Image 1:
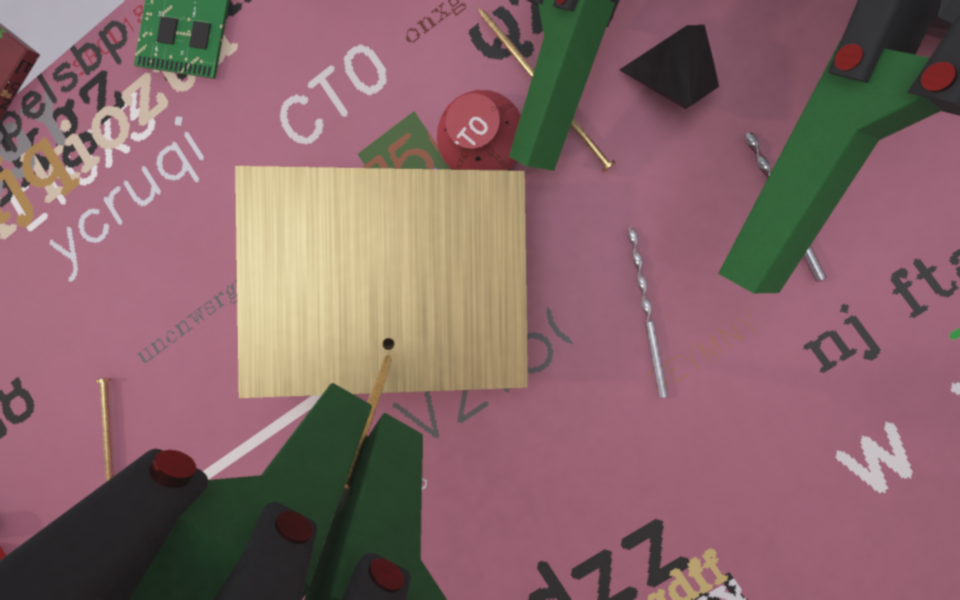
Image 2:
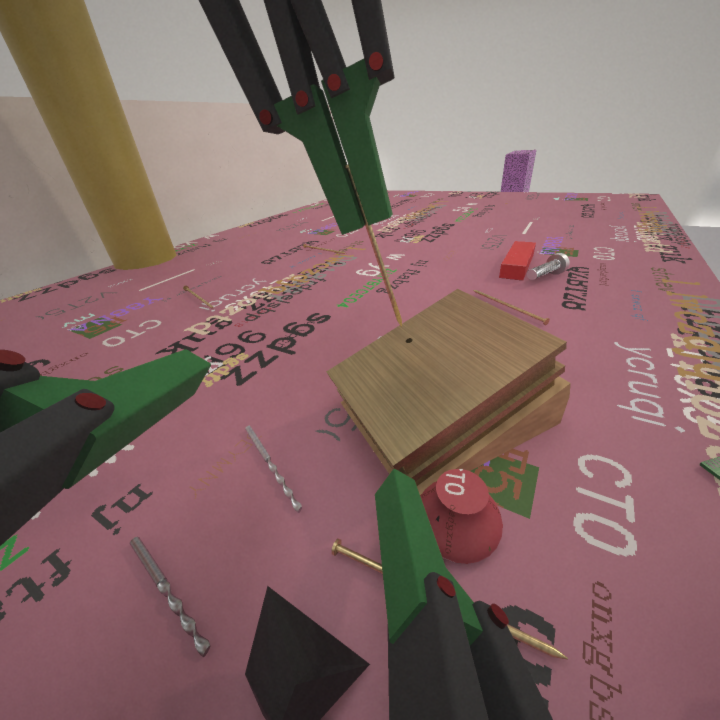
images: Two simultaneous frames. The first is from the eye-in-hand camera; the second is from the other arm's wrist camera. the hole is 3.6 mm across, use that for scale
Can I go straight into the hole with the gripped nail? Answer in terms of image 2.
No. Swing the gripped nail's tail end 14 degrees toward the viewer, pivoting on its leading end. Move the gripped nail 1 mm to the right and 2 mm toward the viewer. Then push it straight in.
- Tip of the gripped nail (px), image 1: [389, 355]
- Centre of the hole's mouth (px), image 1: [388, 343]
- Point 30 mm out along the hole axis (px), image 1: [386, 353]
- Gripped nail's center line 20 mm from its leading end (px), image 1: [380, 381]
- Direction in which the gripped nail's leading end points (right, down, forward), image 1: [-0.04, -0.23, 0.97]
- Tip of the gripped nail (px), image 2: [401, 326]
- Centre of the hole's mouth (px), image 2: [409, 340]
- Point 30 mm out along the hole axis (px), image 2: [392, 290]
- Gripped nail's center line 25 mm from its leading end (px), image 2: [385, 278]
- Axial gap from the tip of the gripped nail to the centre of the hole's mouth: 8 mm
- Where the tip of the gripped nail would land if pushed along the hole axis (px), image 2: [405, 338]
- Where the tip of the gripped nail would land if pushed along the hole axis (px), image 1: [389, 352]
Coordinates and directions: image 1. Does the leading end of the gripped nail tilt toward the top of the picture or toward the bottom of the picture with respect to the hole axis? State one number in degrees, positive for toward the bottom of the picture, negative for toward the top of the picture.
-13
